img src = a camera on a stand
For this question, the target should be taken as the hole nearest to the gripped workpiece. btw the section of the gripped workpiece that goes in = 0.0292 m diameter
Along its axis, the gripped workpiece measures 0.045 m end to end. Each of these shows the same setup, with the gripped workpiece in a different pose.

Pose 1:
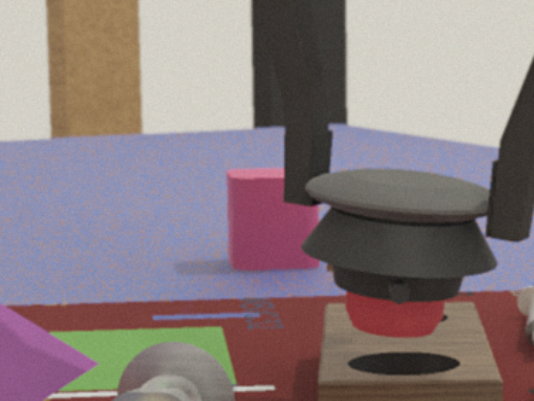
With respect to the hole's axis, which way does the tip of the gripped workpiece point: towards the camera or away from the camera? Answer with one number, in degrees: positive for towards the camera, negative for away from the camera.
-3
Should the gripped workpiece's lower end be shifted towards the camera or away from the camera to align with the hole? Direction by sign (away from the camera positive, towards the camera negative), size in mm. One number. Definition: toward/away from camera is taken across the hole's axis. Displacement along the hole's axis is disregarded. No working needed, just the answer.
-2.0
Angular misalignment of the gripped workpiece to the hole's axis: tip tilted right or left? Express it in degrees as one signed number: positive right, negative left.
-5
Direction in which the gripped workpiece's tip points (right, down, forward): [-0.08, 0.97, 0.22]
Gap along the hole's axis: 10.5 mm

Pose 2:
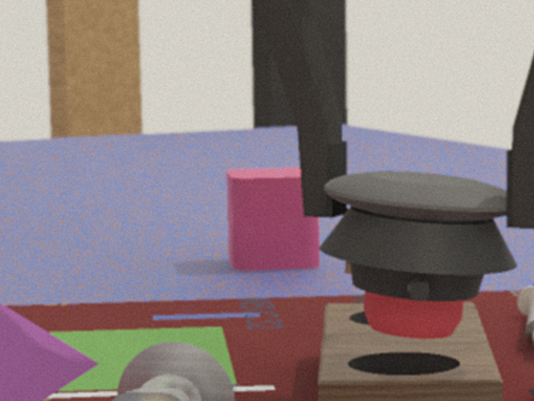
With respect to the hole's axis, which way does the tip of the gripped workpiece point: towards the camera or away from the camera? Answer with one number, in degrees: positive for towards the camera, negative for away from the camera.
0
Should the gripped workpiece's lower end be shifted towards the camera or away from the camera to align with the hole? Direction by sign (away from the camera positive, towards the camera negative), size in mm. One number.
1.8
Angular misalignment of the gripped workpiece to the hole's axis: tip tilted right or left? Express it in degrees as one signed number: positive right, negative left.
-5
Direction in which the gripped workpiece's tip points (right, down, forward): [-0.08, 0.98, 0.17]
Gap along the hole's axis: 10.4 mm

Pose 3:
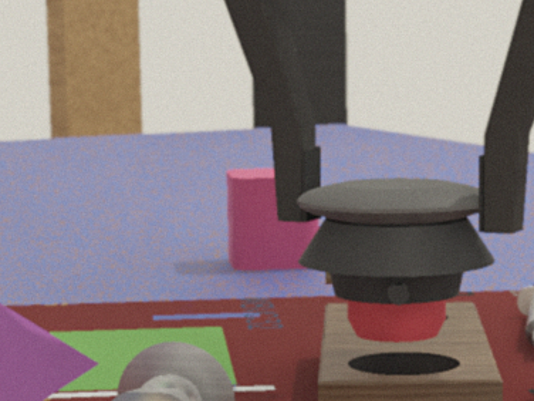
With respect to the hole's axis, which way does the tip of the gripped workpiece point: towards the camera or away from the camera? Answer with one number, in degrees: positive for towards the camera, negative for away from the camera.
0
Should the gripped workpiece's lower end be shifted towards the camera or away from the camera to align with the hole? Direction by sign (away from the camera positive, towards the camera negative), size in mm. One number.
-2.2
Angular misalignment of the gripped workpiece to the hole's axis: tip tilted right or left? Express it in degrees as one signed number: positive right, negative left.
0
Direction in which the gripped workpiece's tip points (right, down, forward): [0.01, 0.99, 0.16]
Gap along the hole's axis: 8.3 mm

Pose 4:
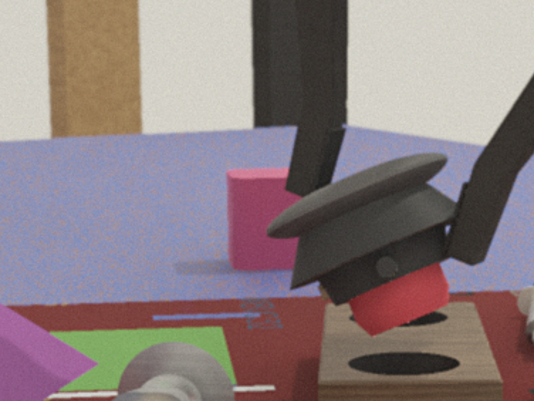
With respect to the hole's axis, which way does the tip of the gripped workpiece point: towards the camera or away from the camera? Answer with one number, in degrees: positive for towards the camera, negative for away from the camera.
11
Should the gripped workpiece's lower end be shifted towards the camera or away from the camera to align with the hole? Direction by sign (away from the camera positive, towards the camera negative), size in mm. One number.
3.0
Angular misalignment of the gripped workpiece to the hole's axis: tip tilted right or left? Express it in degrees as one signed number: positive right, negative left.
23
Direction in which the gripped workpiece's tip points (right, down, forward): [0.39, 0.92, -0.04]
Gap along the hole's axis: 13.3 mm

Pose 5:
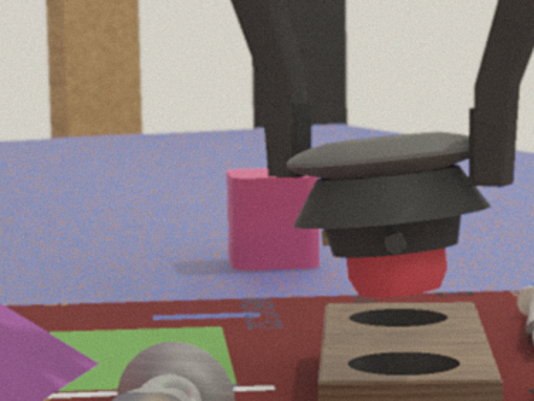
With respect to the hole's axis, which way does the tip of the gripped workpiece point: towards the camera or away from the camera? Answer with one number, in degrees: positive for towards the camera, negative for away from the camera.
3
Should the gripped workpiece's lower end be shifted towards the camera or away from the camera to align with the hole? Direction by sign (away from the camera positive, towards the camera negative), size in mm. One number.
2.2
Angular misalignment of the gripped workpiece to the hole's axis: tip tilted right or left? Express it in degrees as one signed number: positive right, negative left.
5
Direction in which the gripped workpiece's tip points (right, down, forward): [0.10, 0.99, 0.11]
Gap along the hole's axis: 22.1 mm
